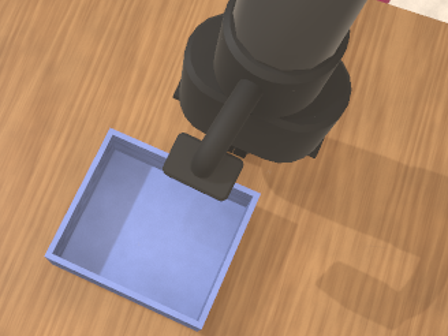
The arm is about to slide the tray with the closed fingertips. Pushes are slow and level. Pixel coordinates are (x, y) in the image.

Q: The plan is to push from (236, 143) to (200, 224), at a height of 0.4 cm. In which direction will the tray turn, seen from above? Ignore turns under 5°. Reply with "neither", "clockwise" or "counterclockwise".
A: clockwise
